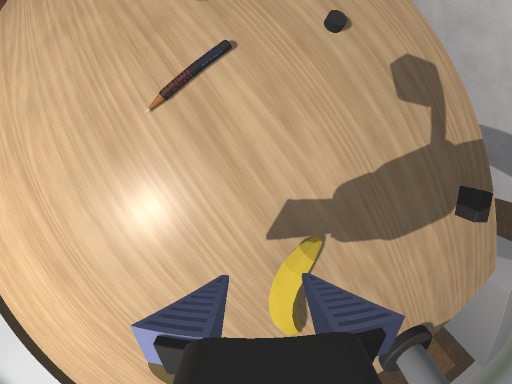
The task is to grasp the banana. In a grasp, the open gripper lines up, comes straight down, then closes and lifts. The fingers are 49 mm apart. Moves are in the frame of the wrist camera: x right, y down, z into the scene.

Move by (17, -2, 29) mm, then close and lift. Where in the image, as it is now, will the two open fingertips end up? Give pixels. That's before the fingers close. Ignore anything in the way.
(253, 262) and (314, 260)

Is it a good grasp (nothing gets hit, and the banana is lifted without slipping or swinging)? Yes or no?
No

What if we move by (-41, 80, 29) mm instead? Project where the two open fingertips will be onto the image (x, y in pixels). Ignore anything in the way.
(193, 338) and (244, 341)
